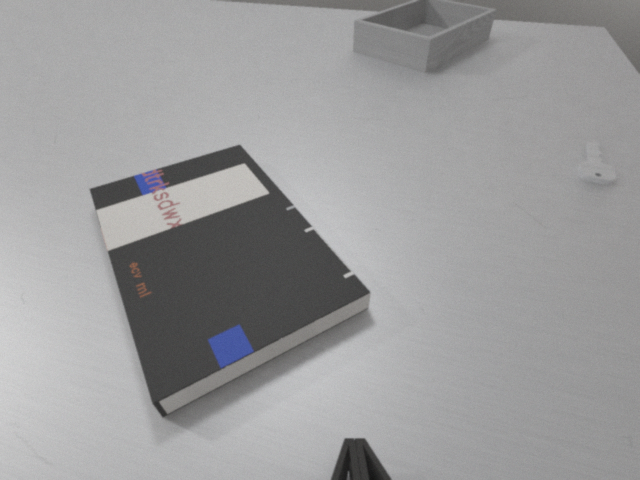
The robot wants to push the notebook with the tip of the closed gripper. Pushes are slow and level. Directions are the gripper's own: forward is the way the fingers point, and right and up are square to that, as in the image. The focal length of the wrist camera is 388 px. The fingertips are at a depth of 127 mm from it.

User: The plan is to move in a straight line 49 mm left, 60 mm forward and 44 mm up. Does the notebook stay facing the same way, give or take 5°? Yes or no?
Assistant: Yes

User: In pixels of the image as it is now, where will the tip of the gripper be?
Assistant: (240, 277)
